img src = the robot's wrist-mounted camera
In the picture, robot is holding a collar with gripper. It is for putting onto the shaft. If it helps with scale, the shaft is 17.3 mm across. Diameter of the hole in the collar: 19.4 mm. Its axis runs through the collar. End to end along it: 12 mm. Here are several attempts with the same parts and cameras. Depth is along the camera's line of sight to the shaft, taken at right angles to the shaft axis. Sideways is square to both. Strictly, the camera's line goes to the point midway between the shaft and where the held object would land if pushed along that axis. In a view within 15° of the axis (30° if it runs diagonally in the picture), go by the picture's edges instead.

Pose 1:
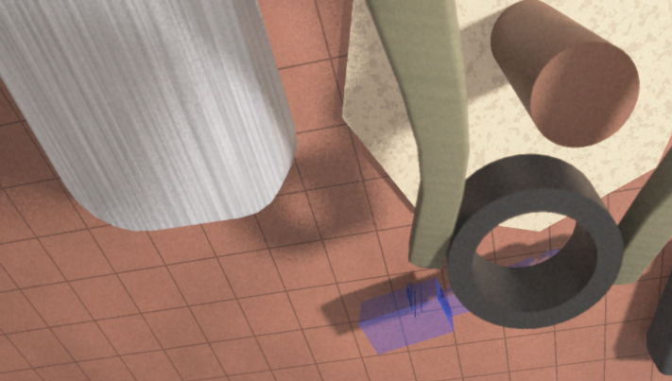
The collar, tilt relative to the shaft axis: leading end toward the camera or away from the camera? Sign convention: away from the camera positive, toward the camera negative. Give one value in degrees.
0
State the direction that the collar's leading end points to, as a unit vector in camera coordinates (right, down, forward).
[0.02, -0.54, 0.84]
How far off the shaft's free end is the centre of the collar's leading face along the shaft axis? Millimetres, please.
3 mm

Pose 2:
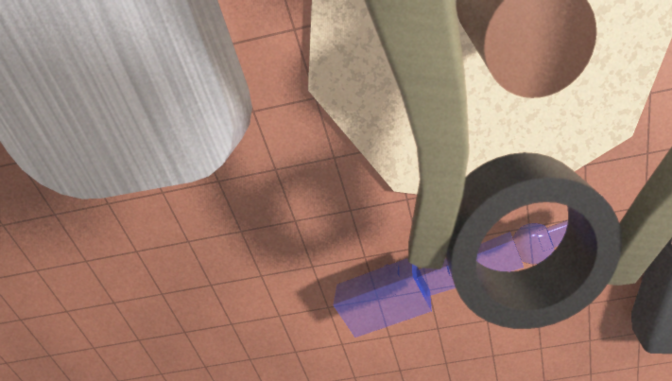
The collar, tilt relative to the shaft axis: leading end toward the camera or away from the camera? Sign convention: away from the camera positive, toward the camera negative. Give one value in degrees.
+2
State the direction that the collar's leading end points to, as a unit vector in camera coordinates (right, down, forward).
[-0.08, -0.44, 0.89]
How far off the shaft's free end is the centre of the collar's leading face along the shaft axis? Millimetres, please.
4 mm

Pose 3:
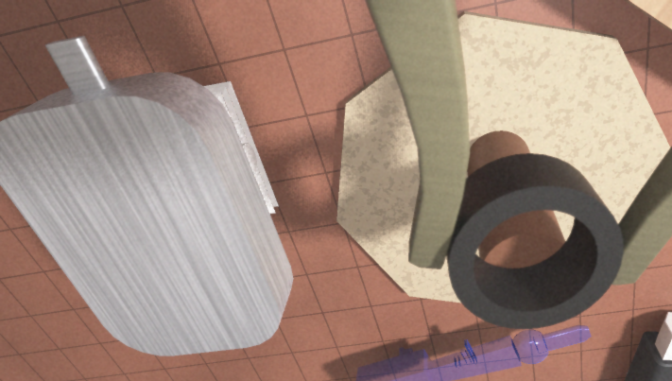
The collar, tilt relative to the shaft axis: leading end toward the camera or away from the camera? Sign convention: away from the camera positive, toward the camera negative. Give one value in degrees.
+2
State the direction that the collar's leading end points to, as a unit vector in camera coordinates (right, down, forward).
[-0.01, -0.52, 0.85]
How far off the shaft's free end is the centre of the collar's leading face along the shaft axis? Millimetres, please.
1 mm

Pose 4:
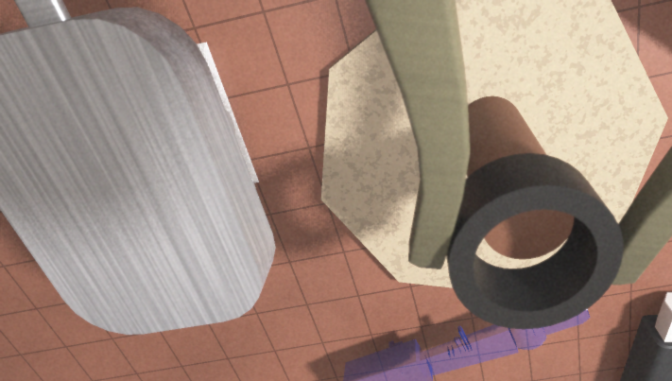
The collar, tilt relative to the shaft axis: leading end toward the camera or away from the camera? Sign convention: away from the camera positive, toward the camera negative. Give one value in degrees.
0
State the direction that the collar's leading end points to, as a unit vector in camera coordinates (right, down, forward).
[-0.01, -0.52, 0.86]
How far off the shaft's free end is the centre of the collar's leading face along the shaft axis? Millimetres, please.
1 mm
